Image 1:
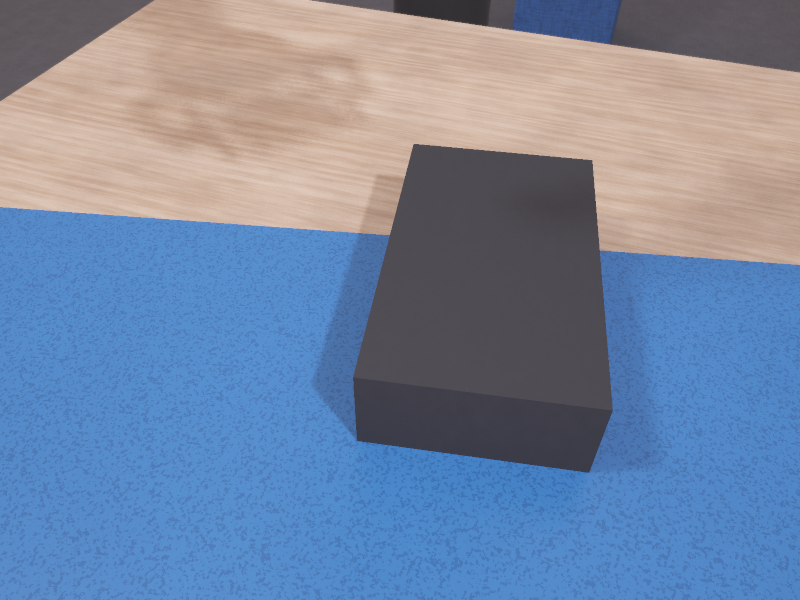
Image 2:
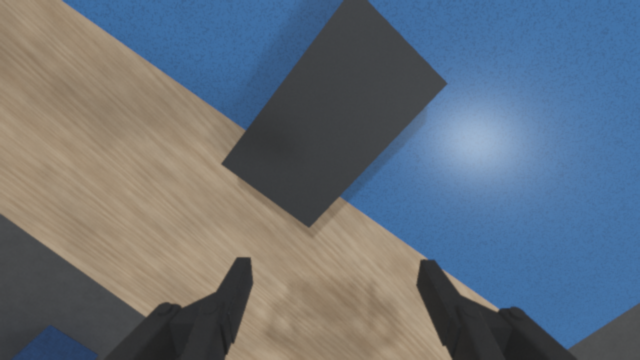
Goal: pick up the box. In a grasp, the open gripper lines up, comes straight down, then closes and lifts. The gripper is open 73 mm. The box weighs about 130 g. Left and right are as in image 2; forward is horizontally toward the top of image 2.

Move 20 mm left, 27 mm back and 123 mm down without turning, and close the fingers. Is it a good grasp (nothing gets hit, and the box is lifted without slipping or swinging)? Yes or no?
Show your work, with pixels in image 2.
Open fingertips: [264, 202] and [347, 203]
Their height above the table: 21 mm
Way in: clear.
The fingers overlap it by 18 mm from their tips.
They meet a corner or a slope.
That's too steep for friction to hold.
Answer: No
